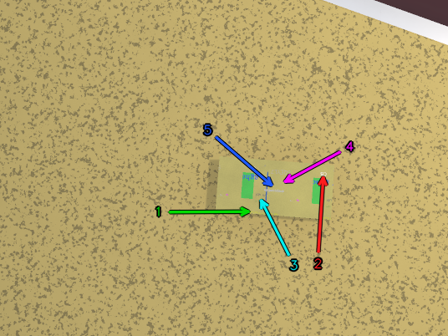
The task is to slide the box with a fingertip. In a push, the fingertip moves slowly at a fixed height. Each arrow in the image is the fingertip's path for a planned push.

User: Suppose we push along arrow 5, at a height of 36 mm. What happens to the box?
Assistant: It slides, and turns counterclockwise by about 20° (seen from above).
